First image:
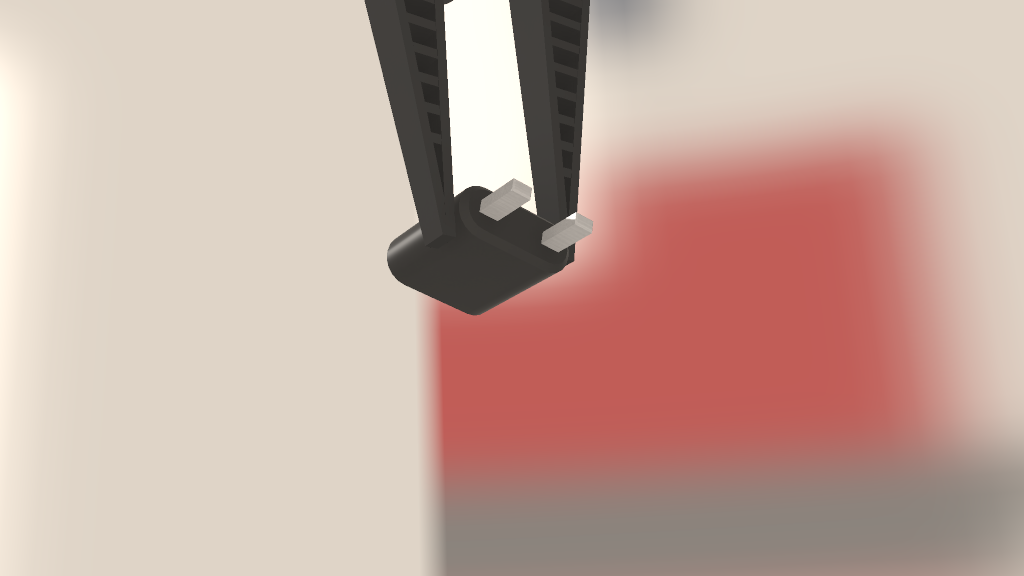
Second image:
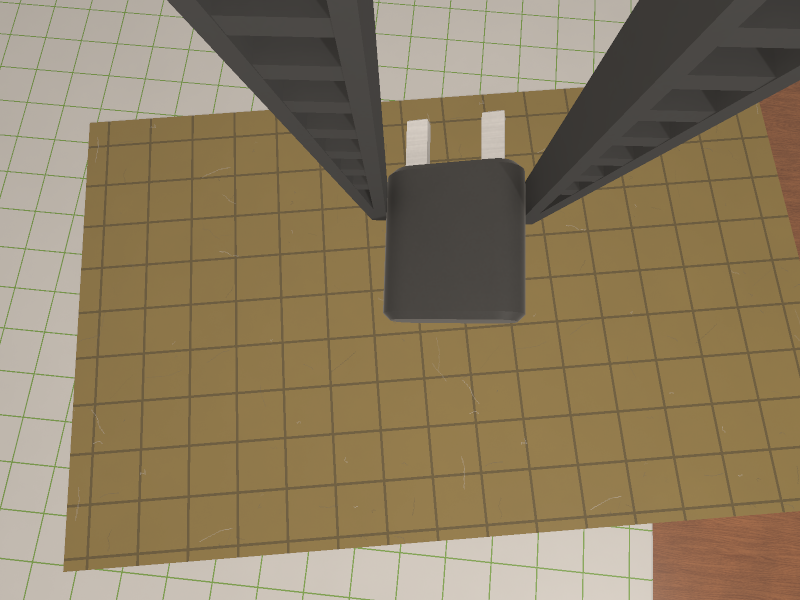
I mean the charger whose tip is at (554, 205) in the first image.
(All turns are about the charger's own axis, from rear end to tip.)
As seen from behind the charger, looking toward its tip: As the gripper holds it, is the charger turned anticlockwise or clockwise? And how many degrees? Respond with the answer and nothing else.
15° anticlockwise
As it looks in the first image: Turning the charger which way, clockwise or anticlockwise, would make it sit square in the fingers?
Anticlockwise
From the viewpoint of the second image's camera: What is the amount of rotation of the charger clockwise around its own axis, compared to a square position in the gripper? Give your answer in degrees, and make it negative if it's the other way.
-15
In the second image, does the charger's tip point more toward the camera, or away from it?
Away
